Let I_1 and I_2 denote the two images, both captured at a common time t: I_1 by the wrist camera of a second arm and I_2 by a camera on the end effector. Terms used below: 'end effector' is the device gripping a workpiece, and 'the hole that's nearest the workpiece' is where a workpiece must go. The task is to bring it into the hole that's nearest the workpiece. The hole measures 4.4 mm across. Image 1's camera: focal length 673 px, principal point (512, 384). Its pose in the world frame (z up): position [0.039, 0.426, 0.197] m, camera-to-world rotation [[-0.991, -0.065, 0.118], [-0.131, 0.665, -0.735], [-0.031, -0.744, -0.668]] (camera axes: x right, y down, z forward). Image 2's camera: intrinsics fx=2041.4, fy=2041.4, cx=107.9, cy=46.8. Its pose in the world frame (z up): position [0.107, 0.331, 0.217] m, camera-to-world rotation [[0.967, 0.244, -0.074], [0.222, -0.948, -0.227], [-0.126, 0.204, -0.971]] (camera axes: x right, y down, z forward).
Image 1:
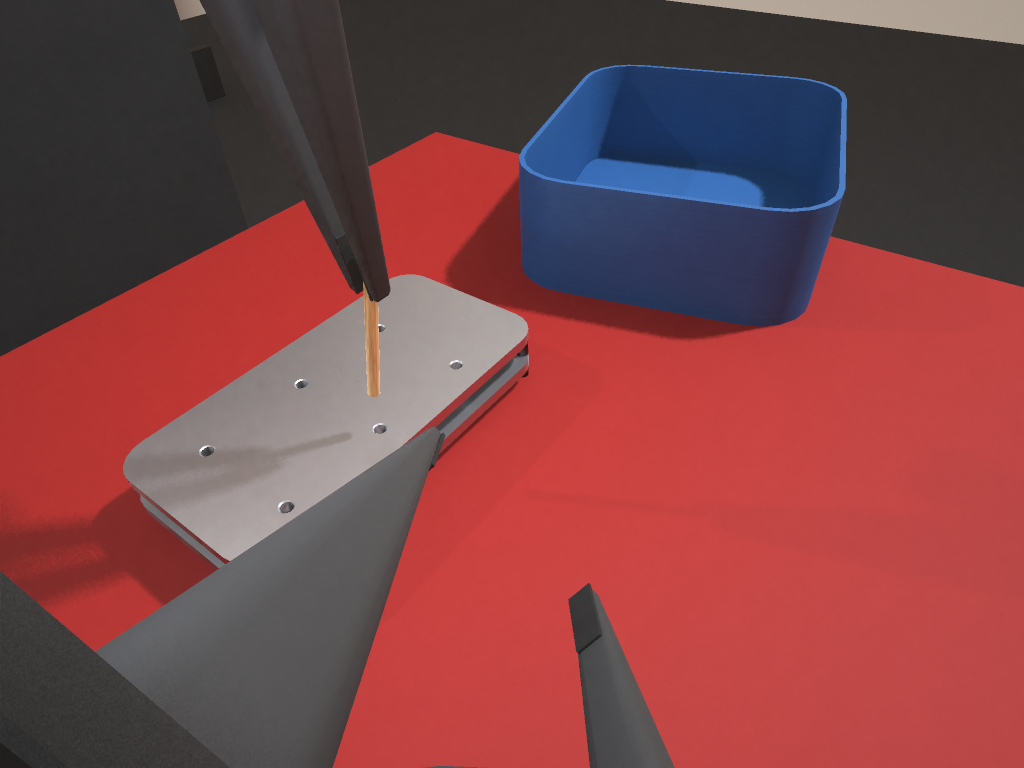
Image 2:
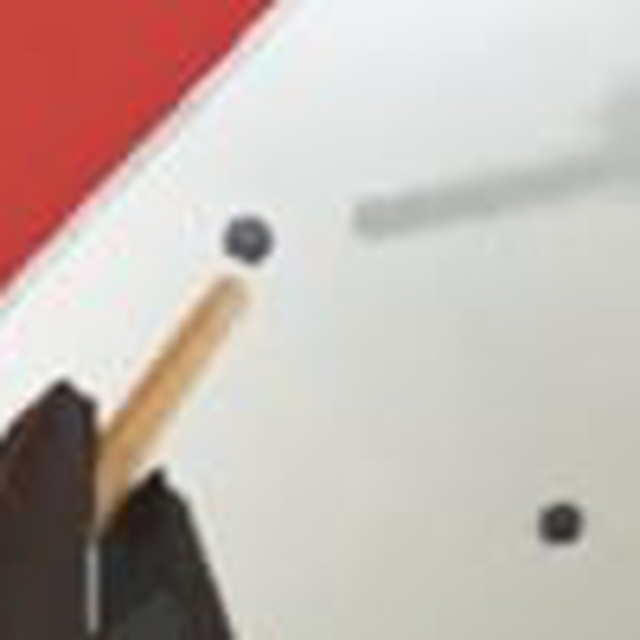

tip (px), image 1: (373, 392)
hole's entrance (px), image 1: (379, 428)
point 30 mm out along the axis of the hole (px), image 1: (364, 361)
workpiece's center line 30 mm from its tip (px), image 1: (371, 318)
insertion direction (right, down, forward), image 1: [0.03, 0.74, 0.67]
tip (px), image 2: (227, 296)
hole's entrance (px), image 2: (247, 241)
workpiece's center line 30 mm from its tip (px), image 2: (140, 422)
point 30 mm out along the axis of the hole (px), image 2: (225, 352)
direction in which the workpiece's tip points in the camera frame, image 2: [0.27, -0.19, 0.95]
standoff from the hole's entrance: 16.6 mm
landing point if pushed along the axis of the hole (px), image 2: (239, 239)
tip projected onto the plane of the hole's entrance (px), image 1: (382, 428)
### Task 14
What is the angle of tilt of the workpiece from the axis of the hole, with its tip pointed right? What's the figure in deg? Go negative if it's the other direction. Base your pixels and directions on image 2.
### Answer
+8
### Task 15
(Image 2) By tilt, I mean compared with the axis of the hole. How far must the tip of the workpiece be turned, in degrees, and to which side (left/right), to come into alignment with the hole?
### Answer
8 degrees, left
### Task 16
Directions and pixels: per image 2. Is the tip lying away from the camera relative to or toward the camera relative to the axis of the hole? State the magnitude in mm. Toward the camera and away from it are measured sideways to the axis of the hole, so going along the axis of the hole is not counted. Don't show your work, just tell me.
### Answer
0.0 mm
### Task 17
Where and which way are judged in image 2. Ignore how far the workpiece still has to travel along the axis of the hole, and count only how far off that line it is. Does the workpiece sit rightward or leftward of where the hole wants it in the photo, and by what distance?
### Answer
Leftward, 0.7 mm
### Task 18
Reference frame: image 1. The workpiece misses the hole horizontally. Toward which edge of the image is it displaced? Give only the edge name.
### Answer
right
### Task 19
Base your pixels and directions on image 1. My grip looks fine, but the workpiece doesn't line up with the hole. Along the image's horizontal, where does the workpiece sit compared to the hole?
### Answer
To the right of it.
